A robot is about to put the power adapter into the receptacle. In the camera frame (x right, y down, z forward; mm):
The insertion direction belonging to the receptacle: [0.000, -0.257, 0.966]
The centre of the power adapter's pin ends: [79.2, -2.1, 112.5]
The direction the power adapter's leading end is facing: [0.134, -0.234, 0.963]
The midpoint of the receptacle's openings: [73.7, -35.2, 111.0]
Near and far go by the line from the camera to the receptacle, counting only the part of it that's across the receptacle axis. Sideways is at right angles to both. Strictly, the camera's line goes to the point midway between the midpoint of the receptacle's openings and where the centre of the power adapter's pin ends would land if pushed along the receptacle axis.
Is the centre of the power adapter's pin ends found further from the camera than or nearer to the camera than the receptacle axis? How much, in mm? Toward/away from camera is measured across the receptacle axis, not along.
9.9 mm further
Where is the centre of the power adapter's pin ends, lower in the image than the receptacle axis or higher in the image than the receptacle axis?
lower
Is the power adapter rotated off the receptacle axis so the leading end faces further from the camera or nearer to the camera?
further
